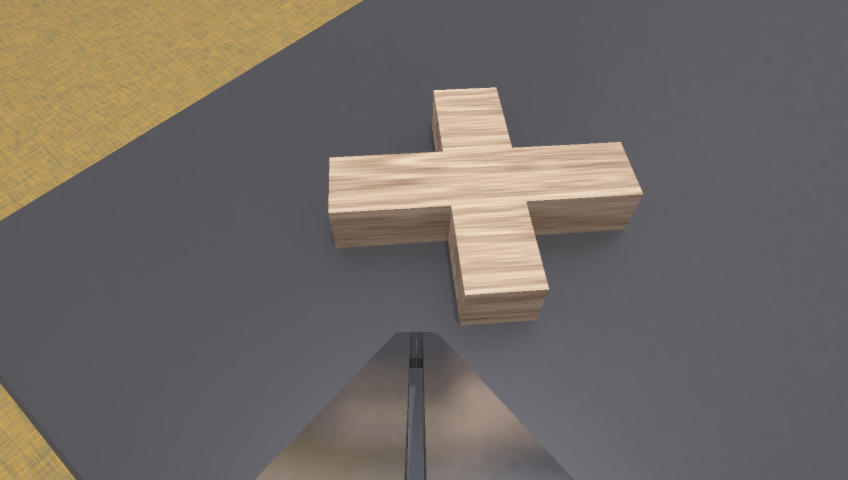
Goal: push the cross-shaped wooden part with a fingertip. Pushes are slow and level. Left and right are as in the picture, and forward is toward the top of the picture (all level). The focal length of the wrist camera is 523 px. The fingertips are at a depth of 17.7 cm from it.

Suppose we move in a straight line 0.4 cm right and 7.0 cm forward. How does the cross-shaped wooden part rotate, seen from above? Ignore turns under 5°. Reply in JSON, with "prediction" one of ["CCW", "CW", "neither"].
{"prediction": "CW"}
